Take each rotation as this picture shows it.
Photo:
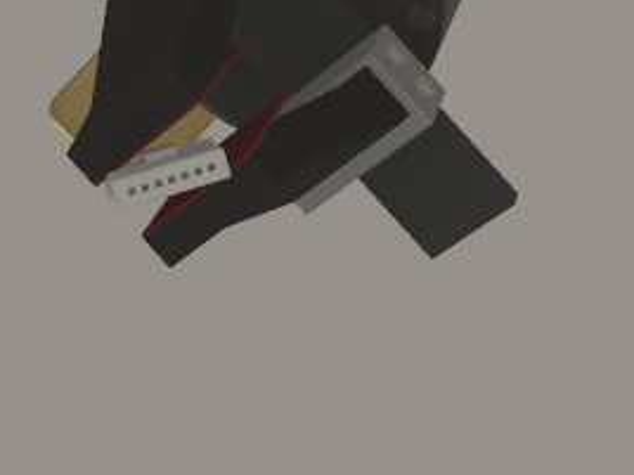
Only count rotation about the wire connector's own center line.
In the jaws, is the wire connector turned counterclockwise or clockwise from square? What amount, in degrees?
clockwise, 25°

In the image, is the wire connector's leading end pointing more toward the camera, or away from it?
toward
